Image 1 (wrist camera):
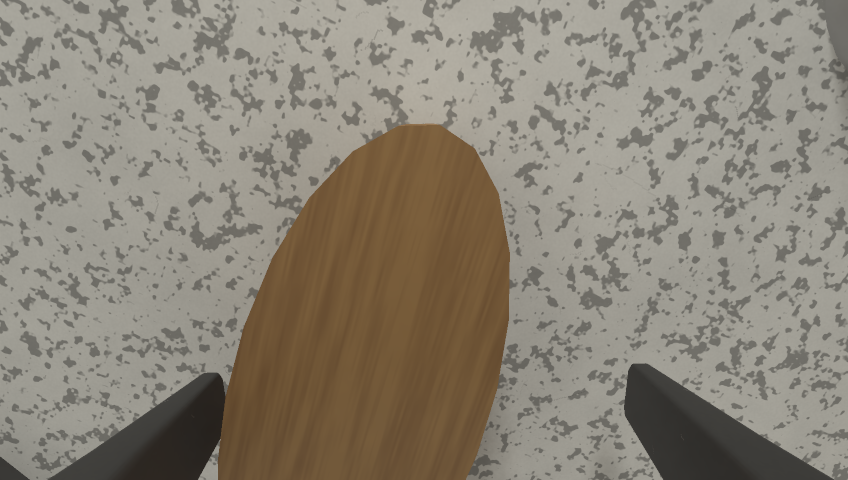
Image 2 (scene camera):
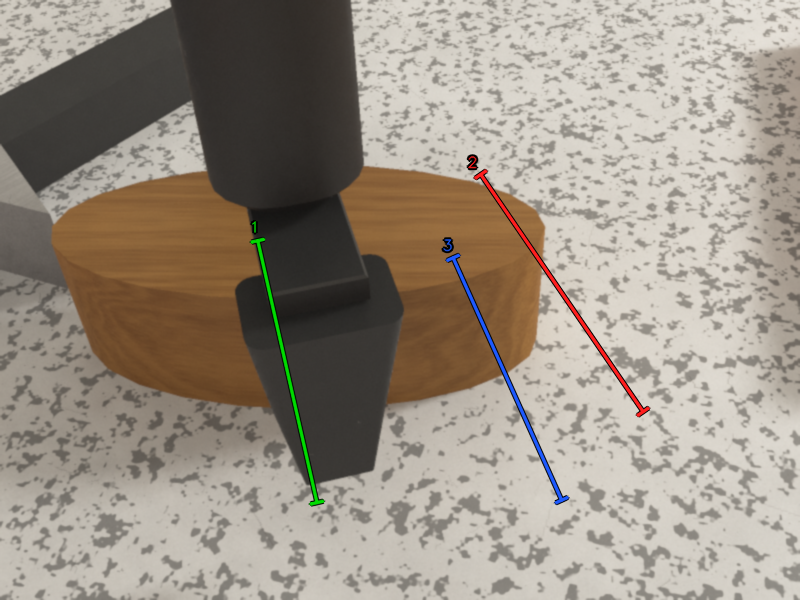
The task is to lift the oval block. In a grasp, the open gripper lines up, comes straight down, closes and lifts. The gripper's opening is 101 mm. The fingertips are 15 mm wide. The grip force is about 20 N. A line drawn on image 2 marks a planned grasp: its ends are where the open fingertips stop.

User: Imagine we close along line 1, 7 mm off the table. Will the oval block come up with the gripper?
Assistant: Yes

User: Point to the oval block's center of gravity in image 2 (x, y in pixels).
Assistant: (303, 284)
